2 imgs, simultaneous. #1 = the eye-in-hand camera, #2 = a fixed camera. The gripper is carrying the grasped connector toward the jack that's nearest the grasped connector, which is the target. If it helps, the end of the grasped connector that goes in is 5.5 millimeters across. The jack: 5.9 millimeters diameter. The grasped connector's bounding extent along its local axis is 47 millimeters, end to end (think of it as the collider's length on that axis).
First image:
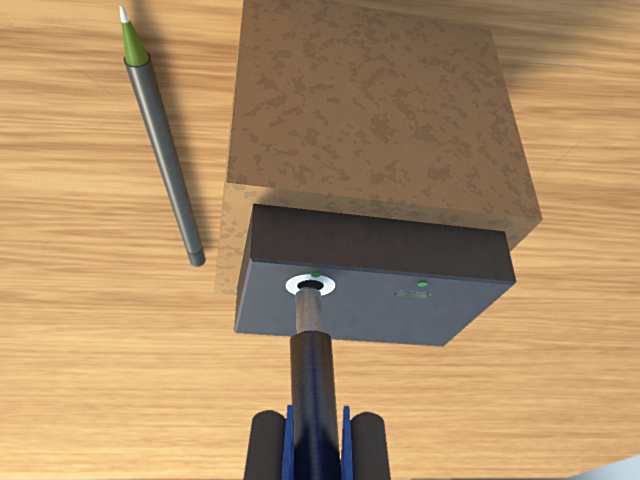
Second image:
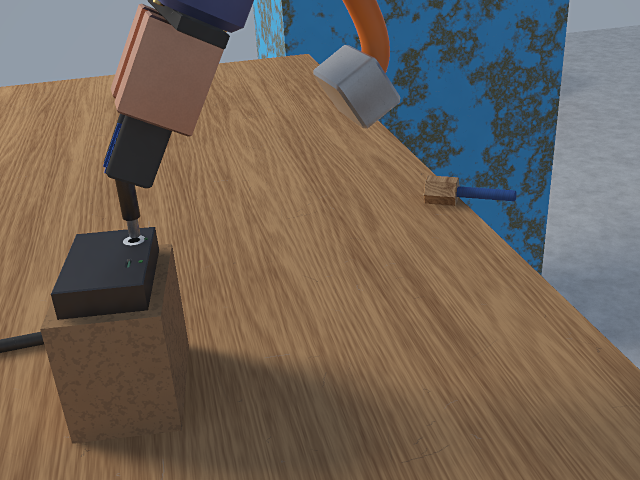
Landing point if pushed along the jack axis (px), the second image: (135, 239)
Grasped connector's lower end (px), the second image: (135, 236)
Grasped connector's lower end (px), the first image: (308, 290)
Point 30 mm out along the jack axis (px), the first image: (311, 428)

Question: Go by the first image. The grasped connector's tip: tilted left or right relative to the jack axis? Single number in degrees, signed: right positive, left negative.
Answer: -2

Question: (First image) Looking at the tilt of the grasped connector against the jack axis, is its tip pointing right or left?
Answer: Left
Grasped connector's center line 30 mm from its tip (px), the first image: (315, 436)

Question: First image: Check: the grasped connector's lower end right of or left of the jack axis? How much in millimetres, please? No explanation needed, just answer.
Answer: Left, 0.5 mm
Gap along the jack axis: 1.6 mm
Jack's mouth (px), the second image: (134, 240)
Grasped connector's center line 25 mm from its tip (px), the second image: (126, 190)
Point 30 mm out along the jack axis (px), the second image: (123, 183)

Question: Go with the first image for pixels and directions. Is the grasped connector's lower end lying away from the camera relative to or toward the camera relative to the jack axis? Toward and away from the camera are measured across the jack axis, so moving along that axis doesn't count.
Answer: Toward
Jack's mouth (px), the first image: (310, 285)
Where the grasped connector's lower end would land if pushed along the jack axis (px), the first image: (308, 284)

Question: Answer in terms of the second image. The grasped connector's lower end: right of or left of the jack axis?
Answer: Right
